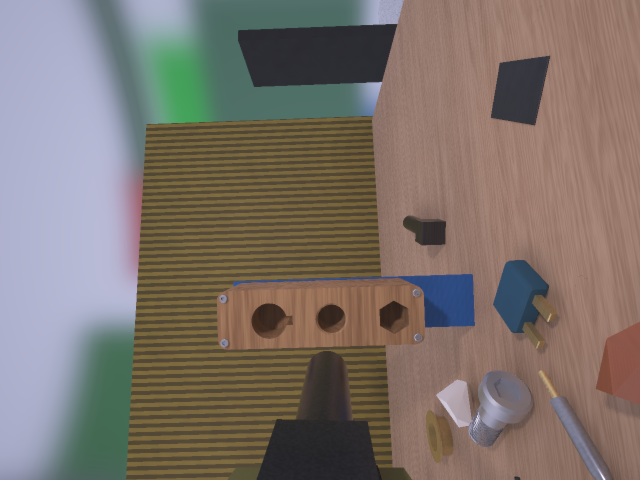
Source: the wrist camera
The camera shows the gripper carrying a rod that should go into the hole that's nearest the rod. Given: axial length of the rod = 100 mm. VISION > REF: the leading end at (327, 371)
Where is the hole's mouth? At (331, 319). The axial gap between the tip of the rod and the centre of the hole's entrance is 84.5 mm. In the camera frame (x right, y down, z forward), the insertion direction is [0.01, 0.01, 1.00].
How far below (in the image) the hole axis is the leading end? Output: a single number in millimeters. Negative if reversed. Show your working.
Leading end at (327, 371), hole at (331, 319)
Gap along the axis ≈ 84.5 mm
Pushed straight in, it lands at (326, 328)
Its miss has a component of 9.4 px down in the image
Scale that way ≈ 1.33 px/mm
Offset = 9.4 / 1.33 = 7.1 mm
So: 7.1
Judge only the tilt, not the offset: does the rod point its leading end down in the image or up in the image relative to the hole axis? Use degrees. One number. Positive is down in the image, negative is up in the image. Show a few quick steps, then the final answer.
Leading end at (327, 371)
50 mm back along its center line: (324, 423)
If it were straight, that would be at (328, 425)
The difference has a component of 2.1 px up in the image
At about 2.83 px/mm, that's 2.1 / 2.83 = 0.7 mm
Its rear end leans asin(0.7 / 50) = 1° that way, so its leading end points down in the image
So: 1
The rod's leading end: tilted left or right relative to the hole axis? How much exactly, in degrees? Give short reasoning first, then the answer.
Leading end at (327, 371)
50 mm back along its center line: (324, 423)
If it were straight, that would be at (328, 425)
The difference has a component of 4.2 px left
At about 2.82 px/mm, that's 4.2 / 2.82 = 1.5 mm
Its rear end leans asin(1.5 / 50) = 2° that way, so its leading end points right
So: 2° right
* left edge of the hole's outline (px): (317, 319)
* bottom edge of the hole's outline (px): (331, 333)
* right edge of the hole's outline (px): (345, 319)
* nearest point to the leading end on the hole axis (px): (335, 357)
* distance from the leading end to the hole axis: 8.3 mm
